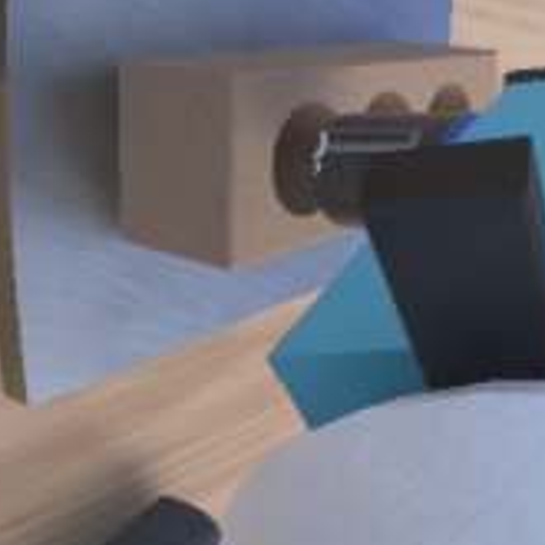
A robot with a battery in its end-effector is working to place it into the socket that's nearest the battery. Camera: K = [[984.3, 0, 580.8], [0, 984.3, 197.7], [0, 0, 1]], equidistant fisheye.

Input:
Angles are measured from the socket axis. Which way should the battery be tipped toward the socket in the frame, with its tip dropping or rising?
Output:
rising
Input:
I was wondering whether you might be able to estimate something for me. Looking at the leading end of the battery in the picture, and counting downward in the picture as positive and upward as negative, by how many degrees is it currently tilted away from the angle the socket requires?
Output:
+6°
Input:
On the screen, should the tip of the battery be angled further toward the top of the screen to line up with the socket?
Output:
Yes
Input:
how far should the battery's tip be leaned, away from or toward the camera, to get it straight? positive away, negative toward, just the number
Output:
-6°
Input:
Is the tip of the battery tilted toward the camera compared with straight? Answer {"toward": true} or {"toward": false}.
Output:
{"toward": false}
